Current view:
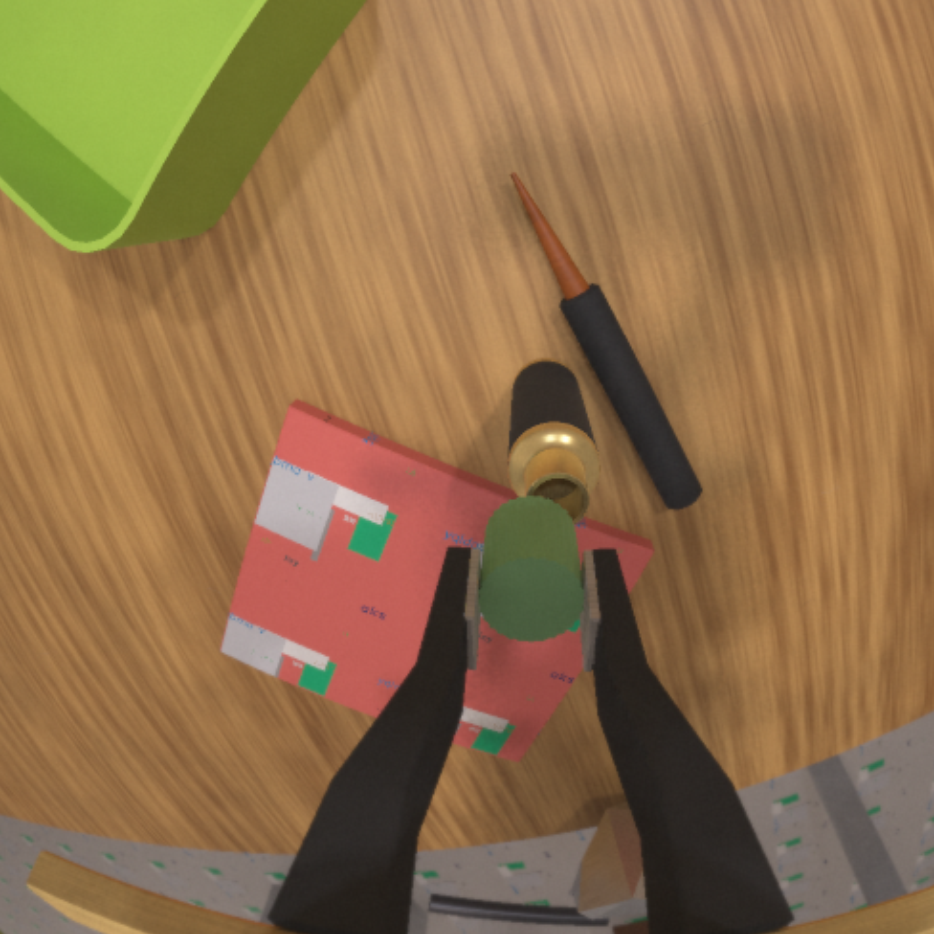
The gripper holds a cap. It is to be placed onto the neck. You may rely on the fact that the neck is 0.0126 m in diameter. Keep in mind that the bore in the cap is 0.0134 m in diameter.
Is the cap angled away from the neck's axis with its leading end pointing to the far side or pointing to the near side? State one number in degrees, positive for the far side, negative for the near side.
0

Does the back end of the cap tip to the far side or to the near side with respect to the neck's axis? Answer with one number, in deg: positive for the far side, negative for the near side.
0

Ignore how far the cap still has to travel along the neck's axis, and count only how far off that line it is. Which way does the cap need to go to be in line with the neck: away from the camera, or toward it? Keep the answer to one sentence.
It needs to go toward the camera.

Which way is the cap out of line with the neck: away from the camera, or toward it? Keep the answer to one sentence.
It is out of line away from the camera.
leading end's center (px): [530, 535]
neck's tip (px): [557, 502]
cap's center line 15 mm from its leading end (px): [531, 577]
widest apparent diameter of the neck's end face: 65 px
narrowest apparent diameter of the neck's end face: 57 px
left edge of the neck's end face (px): [525, 504]
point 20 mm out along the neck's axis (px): [563, 554]
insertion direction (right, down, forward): [0.01, -0.17, 0.99]
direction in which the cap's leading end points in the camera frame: [0.01, -0.17, 0.99]
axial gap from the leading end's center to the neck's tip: 3.4 mm
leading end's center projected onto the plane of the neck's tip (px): [530, 527]
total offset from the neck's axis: 7.7 mm
